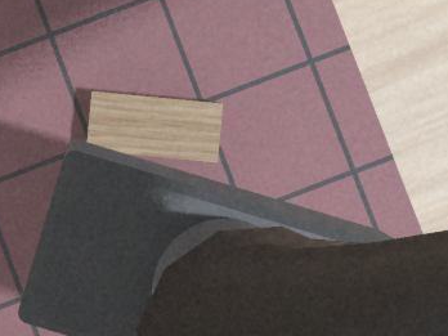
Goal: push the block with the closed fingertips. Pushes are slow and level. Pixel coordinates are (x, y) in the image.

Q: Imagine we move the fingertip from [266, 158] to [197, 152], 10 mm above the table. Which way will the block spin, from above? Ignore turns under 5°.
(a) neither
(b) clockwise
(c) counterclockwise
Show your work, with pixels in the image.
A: In the image, it goes mostly left.
The center of mass is at [153, 125].
The push's line passes below the center of mass.
Pushing left, below the center of mass, turns it clockwise.
Answer: b
